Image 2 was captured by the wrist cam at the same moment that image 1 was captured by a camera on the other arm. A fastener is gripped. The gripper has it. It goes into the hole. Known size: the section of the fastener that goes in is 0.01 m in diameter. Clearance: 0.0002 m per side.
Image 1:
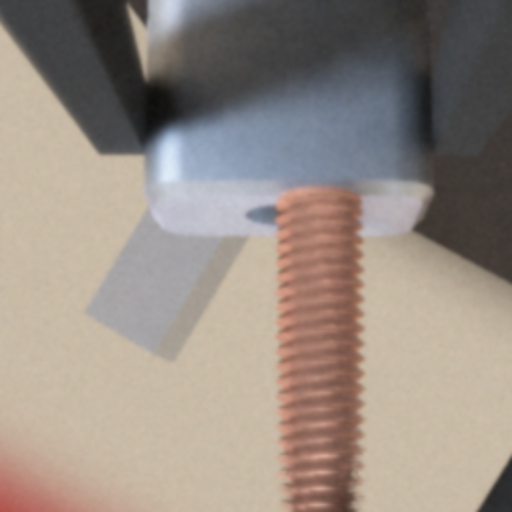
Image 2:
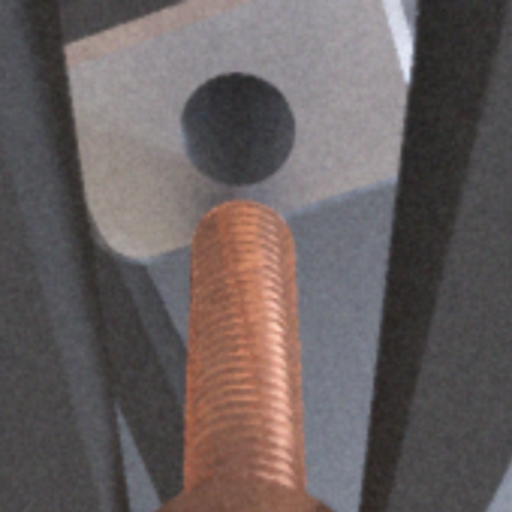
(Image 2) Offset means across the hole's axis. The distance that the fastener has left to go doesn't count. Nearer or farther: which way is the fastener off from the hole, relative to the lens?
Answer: Farther
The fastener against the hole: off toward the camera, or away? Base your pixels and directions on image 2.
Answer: away
